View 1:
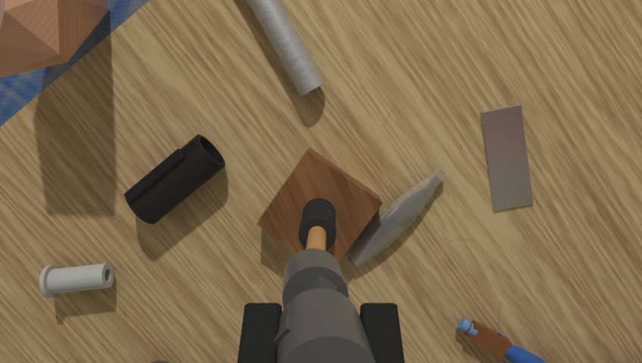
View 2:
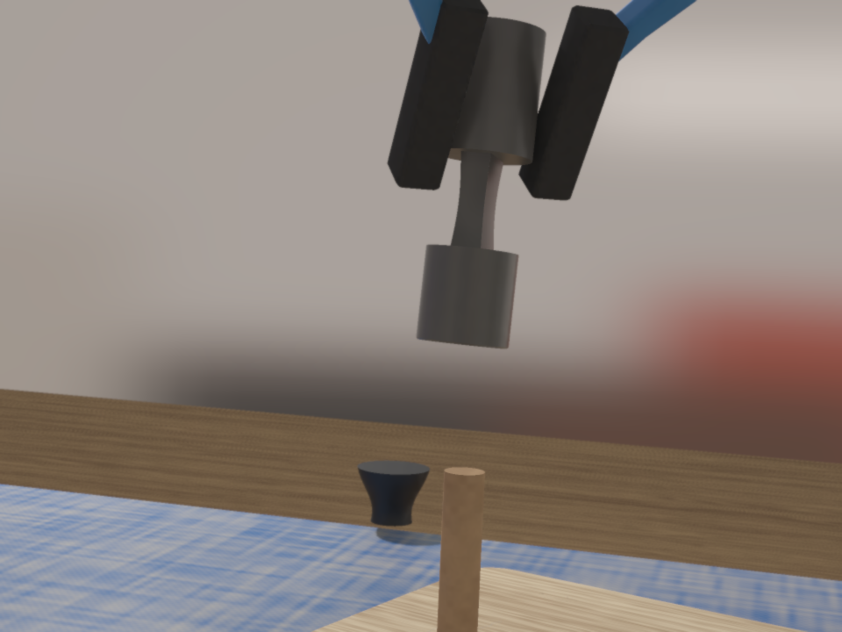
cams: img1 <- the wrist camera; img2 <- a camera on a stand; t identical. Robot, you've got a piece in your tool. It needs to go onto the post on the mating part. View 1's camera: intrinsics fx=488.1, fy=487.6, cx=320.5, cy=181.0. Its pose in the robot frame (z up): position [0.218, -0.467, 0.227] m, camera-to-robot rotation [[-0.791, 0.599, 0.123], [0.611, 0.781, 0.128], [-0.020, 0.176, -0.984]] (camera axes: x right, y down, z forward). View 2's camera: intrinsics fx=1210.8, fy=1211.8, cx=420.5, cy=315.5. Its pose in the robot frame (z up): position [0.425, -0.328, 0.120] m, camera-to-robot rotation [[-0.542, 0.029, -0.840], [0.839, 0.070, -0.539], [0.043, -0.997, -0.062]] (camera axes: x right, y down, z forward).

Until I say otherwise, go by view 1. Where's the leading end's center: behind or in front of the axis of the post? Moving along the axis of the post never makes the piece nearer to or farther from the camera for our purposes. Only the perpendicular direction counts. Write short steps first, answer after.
View 1: leading end at [312, 276], post at [314, 264]
View 2: leading end at [462, 344], post at [464, 471]
Let g be the gap along the axis, d the offset away from view 1's camera, and s the offset to the right in view 1
s ≈ -0.2 mm
In view 1 it looks 3.1 mm out along the axis: 0.34 g + 0.94 d = 3.1
In view 2 it looks 21.1 mm out along the axis: 0.98 g - 0.18 d + 0.05 s = 21.1
Solving: g = 20.8 mm, d = -4.2 mm
Answer: in front
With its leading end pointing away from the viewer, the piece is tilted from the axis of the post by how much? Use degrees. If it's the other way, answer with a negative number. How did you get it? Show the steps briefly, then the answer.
If it were straight, the piece would be seen about 21° from end-on
It's seen about 19° from end-on
Its rear end leans 21 - 19 = 2° toward the viewer, so its leading end points away from the viewer
Answer: 2
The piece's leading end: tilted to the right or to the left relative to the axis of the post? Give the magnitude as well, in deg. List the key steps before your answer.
Leading end at [312, 276]
30 mm back along its center line: [319, 324]
If it were straight, that would be at [307, 329]
The difference has a component of 11.7 px to the right
At about 4.85 px/mm, that's 11.7 / 4.85 = 2.4 mm
Its rear end leans asin(2.4 / 30) = 5° that way, so its leading end points to the left
Answer: 5° left
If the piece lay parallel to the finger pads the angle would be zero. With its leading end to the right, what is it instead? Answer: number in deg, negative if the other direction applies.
-4
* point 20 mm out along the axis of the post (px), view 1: [311, 290]
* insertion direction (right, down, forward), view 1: [0.02, -0.18, 0.98]
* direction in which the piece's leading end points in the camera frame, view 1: [-0.07, -0.14, 0.99]
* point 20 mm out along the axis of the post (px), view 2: [470, 350]
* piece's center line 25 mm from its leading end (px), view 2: [478, 195]
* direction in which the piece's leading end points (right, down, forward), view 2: [-0.11, 0.99, 0.00]
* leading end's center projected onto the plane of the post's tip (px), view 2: [456, 466]
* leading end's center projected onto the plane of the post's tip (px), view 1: [314, 251]
